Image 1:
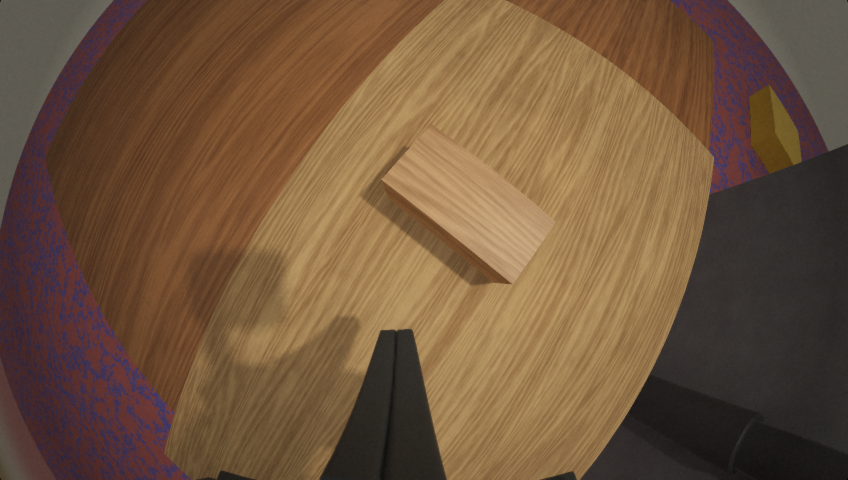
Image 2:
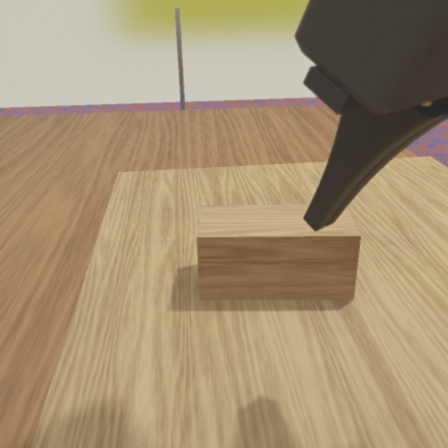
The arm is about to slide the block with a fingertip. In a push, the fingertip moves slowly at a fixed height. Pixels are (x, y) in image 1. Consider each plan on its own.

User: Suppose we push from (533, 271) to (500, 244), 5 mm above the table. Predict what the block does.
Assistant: It slides along with almost no turn.

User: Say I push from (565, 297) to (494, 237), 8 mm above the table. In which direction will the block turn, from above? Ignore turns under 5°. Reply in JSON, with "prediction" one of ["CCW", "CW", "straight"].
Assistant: {"prediction": "straight"}
